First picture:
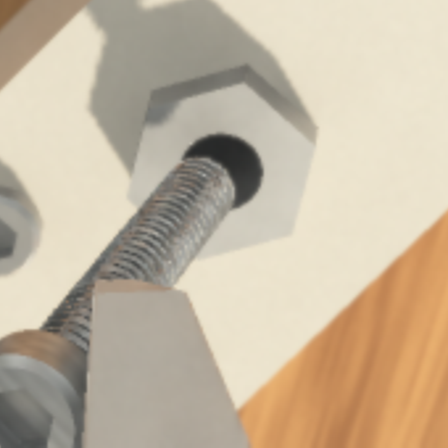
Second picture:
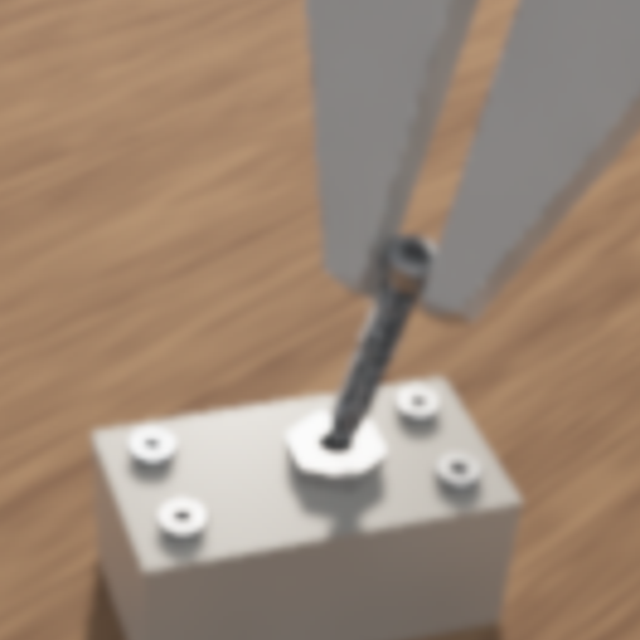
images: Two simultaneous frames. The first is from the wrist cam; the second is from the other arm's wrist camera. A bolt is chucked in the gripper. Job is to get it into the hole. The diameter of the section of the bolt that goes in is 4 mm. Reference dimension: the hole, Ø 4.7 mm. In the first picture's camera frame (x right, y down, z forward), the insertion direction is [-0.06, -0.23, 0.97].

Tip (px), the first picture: (201, 189)
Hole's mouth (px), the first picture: (220, 172)
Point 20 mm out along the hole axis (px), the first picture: (189, 350)
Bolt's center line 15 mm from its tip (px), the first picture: (100, 317)
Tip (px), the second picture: (343, 427)
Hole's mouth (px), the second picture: (336, 443)
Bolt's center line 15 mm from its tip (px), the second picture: (385, 326)
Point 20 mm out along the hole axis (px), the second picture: (349, 288)
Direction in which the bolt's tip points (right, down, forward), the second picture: [-0.29, 0.63, 0.72]
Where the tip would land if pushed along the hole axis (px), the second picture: (342, 447)
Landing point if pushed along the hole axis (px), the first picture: (205, 168)
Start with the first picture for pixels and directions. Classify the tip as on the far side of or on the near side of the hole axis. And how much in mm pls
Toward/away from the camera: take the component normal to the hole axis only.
0.1 mm to the near side
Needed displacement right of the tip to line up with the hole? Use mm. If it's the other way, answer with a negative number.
0.9
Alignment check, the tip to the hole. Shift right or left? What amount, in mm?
0.9 mm right
